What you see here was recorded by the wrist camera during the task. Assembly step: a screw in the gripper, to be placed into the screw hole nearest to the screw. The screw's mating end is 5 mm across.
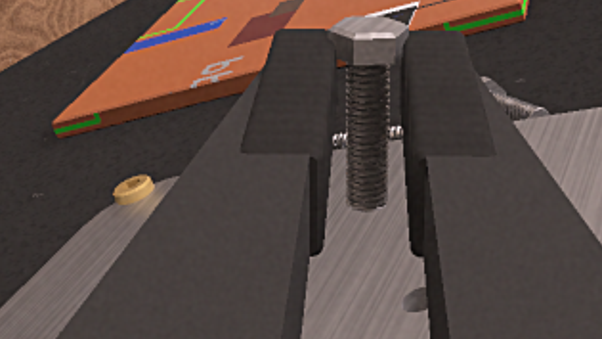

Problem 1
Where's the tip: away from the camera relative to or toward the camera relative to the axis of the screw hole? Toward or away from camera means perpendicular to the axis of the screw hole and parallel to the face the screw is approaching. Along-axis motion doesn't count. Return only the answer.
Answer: Away

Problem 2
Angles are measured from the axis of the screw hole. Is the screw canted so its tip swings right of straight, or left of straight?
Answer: Left

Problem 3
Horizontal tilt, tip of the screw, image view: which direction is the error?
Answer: Left

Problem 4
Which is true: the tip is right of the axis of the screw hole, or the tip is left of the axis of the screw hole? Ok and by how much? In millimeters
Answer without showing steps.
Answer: Left, 2.2 mm

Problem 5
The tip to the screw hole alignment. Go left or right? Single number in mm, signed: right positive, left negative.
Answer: +2.2
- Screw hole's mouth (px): (422,298)
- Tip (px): (366,203)
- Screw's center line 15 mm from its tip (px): (368,80)
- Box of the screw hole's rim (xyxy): [401, 285, 443, 312]
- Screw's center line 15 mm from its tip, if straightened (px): (323,88)
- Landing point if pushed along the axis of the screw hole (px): (400,292)
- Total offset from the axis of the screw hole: 3.8 mm
